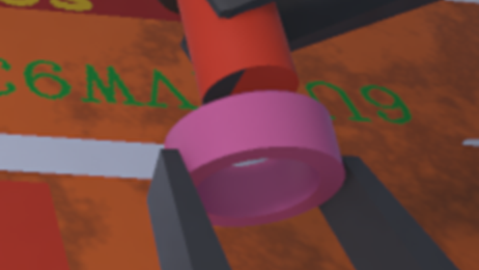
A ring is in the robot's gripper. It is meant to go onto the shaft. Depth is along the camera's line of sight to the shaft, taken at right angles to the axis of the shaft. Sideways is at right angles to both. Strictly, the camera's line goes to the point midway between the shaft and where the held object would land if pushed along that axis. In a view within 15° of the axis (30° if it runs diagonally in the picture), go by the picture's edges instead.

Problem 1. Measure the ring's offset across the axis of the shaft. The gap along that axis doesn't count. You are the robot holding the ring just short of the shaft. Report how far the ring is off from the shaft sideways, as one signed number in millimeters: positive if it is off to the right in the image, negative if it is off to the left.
-2.5 mm
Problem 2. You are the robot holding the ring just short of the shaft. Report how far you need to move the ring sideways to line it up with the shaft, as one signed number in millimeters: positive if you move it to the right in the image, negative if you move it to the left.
+2.5 mm
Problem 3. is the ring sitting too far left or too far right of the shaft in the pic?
too far left
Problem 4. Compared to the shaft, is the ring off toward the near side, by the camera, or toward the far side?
Toward the near side, 5.3 mm.
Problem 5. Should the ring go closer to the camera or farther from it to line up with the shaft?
Farther
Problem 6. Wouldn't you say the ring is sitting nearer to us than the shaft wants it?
Yes
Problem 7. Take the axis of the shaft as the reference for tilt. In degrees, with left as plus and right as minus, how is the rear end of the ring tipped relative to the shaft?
+3°
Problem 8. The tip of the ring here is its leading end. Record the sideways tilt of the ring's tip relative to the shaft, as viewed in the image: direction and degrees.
Right, 3°
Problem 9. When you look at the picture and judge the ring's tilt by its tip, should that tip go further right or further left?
The tip should go further left.
